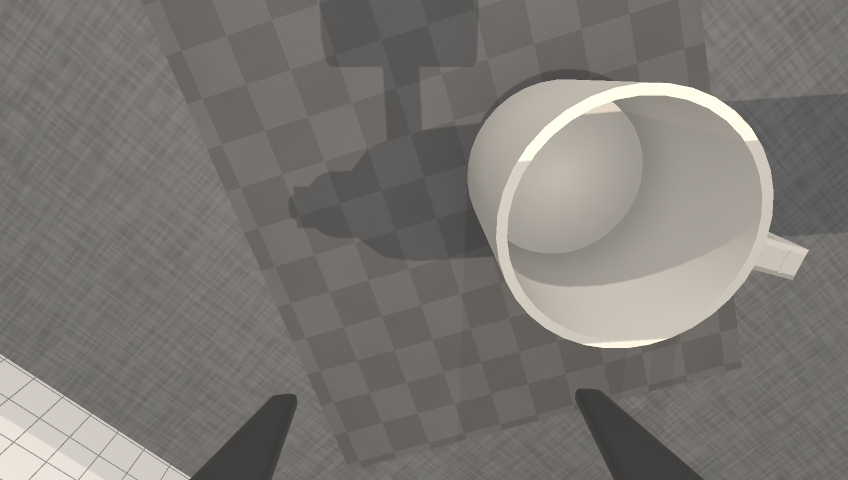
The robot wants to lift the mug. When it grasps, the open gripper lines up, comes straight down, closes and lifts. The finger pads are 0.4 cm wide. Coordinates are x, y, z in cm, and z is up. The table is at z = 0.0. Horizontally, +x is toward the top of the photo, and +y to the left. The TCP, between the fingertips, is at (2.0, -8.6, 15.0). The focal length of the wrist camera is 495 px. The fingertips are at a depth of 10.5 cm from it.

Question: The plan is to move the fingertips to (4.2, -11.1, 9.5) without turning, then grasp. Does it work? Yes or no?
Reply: No
